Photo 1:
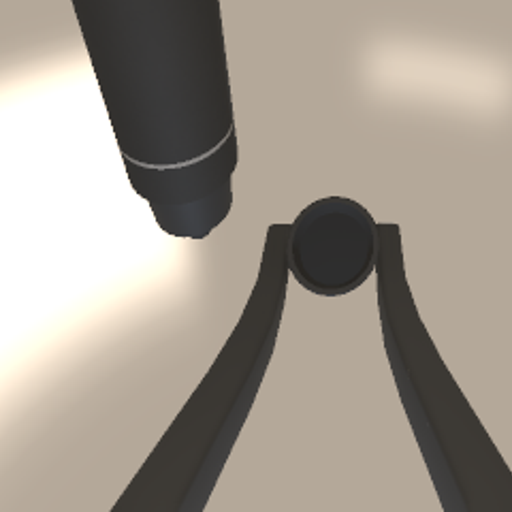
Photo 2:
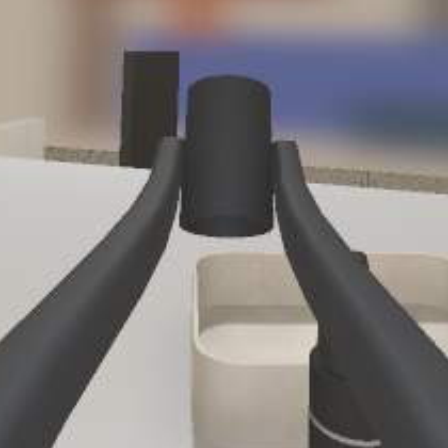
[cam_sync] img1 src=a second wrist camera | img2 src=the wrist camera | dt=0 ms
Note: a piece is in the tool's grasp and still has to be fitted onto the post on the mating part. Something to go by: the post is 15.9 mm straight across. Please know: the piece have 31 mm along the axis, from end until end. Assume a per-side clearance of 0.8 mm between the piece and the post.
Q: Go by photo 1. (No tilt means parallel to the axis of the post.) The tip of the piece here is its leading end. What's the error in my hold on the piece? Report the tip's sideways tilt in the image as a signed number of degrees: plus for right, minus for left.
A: -6.1°
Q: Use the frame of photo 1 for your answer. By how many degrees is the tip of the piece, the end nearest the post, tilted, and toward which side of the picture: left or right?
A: 6.1° to the left
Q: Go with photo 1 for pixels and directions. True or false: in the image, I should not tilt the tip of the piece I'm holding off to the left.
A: True
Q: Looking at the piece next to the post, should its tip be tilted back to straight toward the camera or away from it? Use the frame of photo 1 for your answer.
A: Its tip should be tilted back away from the camera.
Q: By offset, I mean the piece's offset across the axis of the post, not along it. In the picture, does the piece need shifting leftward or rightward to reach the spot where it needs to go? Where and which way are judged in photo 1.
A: It needs shifting leftward.
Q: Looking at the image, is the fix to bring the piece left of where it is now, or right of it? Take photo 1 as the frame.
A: The fix is to bring it left.
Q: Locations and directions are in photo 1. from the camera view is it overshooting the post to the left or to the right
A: to the right
